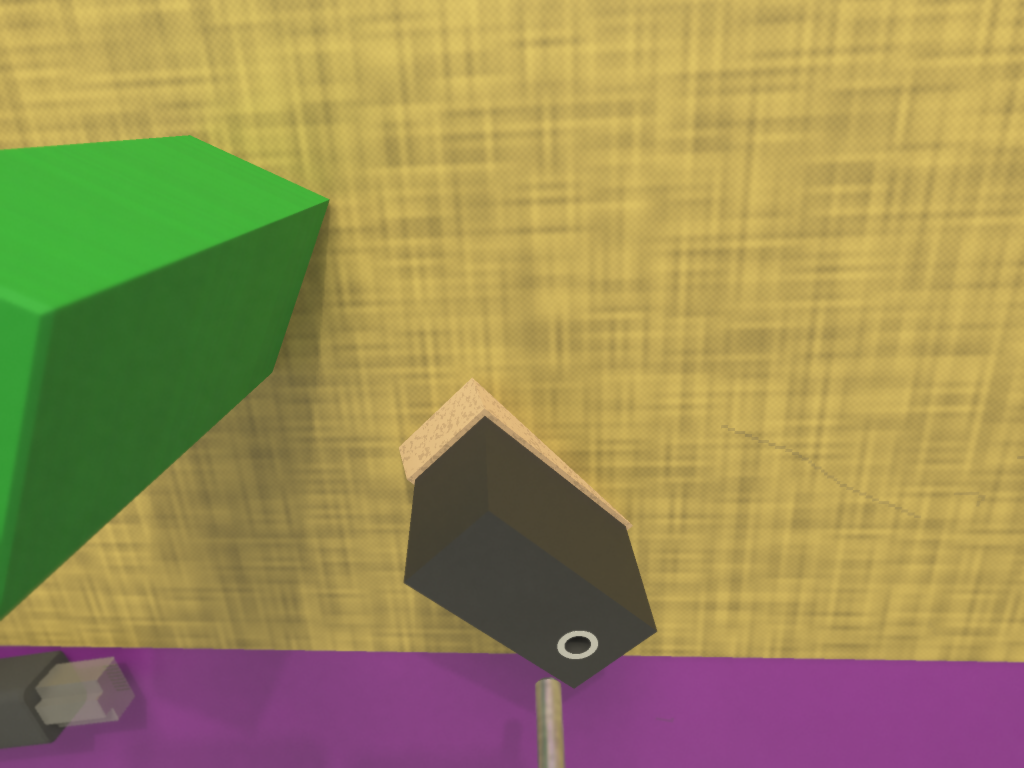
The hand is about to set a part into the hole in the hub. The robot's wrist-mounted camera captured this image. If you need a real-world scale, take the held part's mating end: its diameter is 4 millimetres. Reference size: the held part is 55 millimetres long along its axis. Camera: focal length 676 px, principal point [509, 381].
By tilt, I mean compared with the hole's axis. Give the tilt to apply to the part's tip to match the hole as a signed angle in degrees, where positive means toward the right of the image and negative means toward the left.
-4°
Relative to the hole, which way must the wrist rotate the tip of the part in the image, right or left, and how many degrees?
Left, 4 degrees
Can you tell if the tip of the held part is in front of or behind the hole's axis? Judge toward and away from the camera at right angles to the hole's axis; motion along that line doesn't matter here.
In front
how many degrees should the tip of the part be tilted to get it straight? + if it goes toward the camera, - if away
-10°
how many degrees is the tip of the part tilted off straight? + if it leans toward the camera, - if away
+10°
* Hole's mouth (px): [577, 645]
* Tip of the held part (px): [547, 681]
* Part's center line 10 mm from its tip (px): [550, 750]
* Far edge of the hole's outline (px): [578, 654]
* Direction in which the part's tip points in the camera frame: [0.00, -0.64, 0.77]
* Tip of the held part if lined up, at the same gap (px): [583, 680]
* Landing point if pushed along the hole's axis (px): [543, 646]
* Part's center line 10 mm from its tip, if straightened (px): [555, 743]
